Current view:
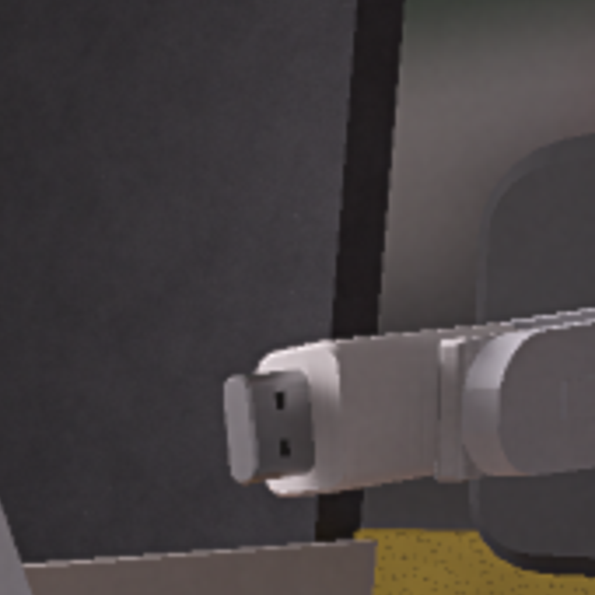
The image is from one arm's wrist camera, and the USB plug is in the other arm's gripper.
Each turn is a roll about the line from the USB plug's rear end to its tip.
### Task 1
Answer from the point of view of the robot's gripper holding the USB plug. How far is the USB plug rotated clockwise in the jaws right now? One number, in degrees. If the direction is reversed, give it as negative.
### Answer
6

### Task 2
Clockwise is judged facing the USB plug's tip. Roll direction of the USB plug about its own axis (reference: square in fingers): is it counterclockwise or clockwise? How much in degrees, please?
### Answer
counterclockwise, 6 deg

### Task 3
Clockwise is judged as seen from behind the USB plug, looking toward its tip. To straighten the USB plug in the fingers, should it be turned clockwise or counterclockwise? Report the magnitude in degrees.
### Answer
counterclockwise, 6 deg

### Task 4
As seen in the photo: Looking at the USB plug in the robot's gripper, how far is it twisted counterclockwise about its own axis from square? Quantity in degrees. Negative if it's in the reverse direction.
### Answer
6
